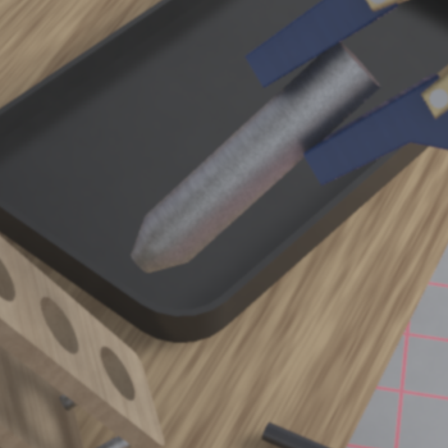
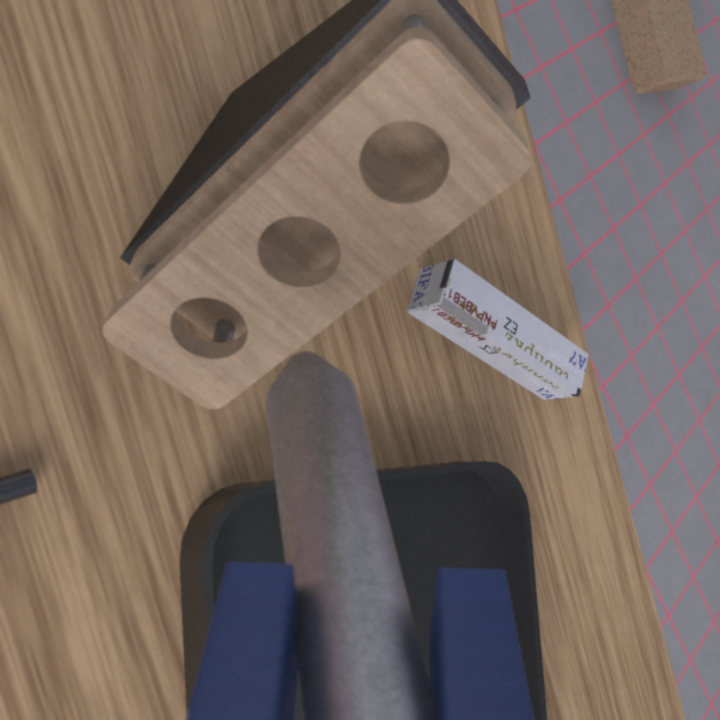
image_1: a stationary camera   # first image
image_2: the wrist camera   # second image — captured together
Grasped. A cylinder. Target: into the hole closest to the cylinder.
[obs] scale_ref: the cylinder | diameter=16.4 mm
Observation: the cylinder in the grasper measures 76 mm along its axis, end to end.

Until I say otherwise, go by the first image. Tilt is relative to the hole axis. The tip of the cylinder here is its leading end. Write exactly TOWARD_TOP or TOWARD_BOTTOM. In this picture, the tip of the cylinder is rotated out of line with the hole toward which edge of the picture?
TOWARD_BOTTOM

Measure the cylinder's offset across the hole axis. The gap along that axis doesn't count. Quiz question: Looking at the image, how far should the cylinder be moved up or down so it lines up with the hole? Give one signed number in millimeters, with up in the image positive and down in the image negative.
-3.3 mm

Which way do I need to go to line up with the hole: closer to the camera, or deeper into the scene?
Closer to the camera.

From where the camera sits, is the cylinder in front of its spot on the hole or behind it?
behind

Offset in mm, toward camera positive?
-8.8 mm
